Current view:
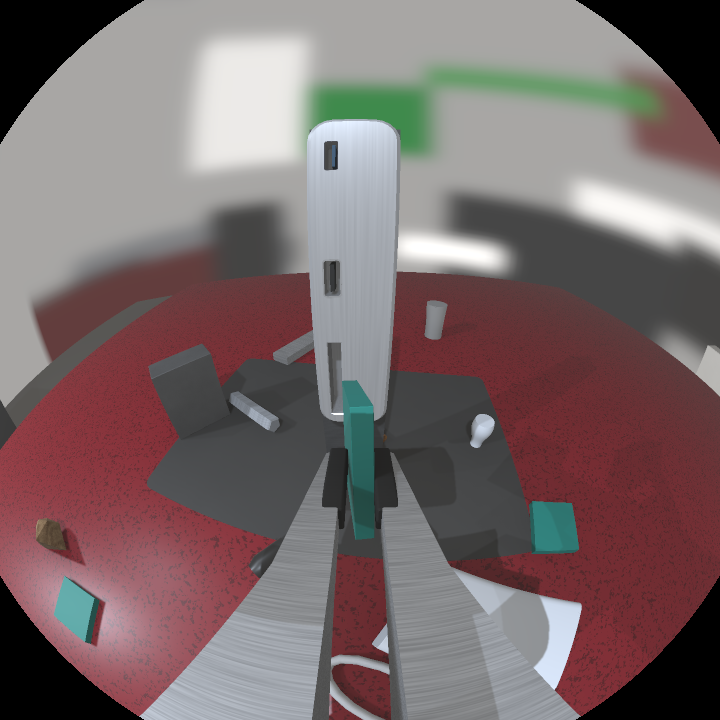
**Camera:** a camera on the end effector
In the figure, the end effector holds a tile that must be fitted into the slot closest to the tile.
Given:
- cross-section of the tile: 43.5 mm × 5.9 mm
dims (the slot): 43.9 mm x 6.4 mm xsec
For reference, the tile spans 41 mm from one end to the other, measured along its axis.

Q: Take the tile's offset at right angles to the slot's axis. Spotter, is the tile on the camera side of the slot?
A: No

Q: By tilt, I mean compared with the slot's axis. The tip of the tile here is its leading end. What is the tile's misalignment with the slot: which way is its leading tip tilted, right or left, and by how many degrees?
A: Left, 4.0 degrees

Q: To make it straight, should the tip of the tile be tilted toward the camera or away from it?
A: The tip should be tilted 26.1° toward the camera.

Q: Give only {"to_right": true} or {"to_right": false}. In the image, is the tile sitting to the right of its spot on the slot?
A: {"to_right": true}

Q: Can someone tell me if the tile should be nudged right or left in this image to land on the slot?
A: It should be nudged left.
